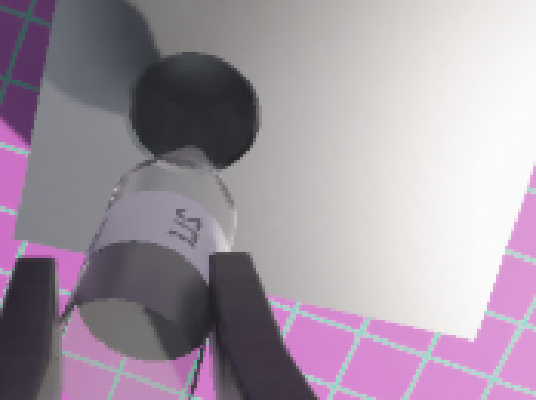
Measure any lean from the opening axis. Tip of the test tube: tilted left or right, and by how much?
Right by 7°

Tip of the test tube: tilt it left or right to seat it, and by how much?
Left by 7°

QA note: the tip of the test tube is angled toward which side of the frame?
Right

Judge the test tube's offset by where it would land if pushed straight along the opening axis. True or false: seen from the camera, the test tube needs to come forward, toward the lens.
True

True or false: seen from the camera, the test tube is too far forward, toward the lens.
False

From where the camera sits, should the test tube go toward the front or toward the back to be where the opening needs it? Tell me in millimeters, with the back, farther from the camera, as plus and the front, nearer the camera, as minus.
-3.8 mm
